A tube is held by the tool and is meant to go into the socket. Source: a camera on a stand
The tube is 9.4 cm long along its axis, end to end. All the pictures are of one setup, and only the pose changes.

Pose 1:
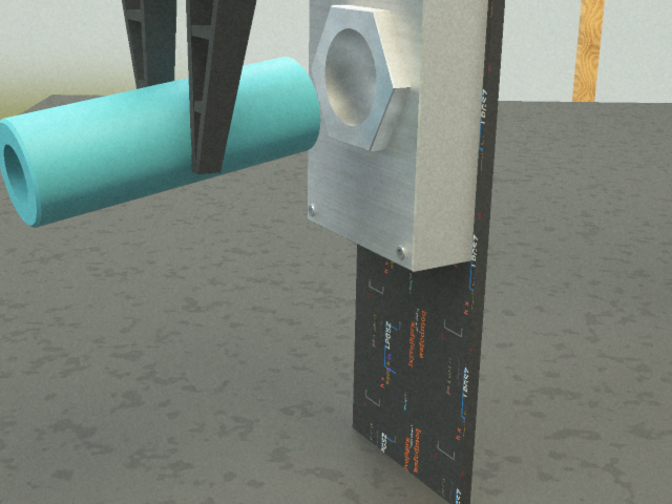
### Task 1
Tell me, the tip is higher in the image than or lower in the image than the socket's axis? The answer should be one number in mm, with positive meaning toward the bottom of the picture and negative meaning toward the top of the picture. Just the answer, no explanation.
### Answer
7.6

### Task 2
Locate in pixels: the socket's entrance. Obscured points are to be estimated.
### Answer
[349, 77]

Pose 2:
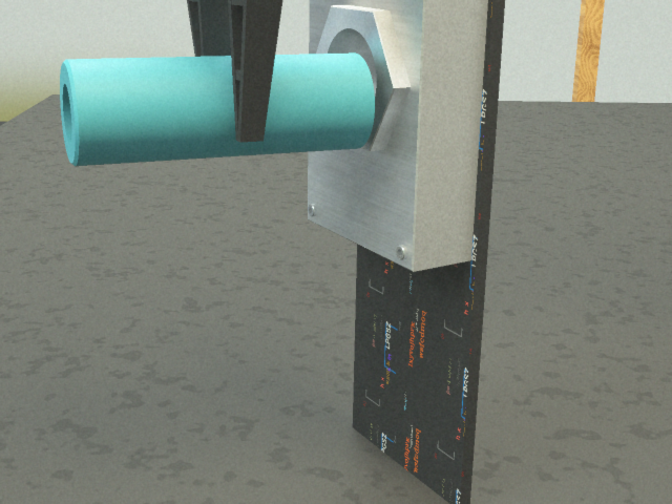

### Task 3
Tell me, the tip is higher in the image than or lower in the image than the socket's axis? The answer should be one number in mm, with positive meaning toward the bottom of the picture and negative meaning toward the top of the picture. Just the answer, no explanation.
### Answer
8.0

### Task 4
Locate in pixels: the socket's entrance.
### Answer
[349, 77]
